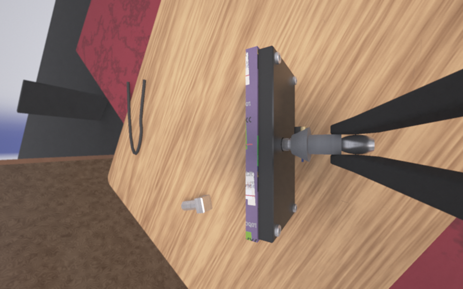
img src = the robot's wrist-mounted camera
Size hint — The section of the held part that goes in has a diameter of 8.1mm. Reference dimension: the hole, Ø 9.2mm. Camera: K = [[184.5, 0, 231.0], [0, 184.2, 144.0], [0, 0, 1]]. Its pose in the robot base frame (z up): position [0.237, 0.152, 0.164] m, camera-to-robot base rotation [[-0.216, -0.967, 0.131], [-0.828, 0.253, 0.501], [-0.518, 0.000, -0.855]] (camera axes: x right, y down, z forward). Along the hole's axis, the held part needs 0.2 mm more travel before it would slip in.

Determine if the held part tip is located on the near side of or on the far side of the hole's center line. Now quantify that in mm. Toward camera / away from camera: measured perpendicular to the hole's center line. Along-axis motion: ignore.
Can't tell exactly from this view: somewhere between 8.0 mm to the near side and 2.0 mm to the far side. I'd look again from closer, or from another side.
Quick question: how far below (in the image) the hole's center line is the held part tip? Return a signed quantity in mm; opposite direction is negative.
0.0
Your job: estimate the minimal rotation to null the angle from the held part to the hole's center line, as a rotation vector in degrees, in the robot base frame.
[0, 0, 0]
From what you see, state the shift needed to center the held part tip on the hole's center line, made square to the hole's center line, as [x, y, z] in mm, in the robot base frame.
[0.0, 0.0, 0.0]
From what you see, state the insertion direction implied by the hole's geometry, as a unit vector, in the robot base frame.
[0.25, 0.97, 0.00]
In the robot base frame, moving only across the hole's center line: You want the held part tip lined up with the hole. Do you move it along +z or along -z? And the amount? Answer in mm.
Hard to tell from this view: somewhere between 7.0 mm -z and 3.0 mm +z. I'd look again from closer, or from another side.
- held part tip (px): x=283, y=144
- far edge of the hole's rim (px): x=284, y=144
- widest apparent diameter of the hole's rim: 14 px
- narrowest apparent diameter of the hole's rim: 4 px
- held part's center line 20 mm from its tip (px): x=316, y=144
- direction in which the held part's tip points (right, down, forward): [-0.86, 0.00, 0.52]
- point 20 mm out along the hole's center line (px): x=316, y=144
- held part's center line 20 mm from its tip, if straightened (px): x=316, y=144
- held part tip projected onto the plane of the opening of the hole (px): x=283, y=144
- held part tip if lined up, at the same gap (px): x=283, y=144
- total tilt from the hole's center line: 0 deg
